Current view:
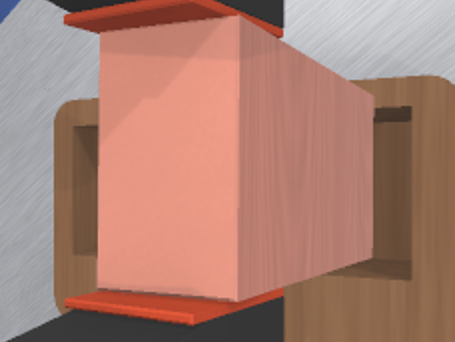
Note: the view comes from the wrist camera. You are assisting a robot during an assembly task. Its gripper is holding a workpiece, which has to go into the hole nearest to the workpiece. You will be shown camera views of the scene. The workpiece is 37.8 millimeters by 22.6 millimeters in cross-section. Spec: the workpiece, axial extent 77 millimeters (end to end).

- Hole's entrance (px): (355, 193)
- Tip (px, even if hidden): (327, 176)
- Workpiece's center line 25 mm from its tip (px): (291, 173)
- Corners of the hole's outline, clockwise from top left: (303, 111), (412, 105), (411, 281), (303, 273)
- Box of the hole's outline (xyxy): [303, 105, 412, 281]
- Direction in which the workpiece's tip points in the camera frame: [0.44, 0.01, 0.90]
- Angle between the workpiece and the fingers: 6°
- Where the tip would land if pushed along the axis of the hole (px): (348, 177)
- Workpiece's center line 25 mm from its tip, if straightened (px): (288, 176)

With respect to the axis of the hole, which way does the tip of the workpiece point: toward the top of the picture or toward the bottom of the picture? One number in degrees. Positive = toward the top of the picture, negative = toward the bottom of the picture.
-1

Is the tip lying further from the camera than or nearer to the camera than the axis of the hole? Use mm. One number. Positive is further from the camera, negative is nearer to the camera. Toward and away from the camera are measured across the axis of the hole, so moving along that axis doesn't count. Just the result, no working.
1.7

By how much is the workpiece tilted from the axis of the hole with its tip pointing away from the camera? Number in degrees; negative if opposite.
1
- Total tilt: 2°
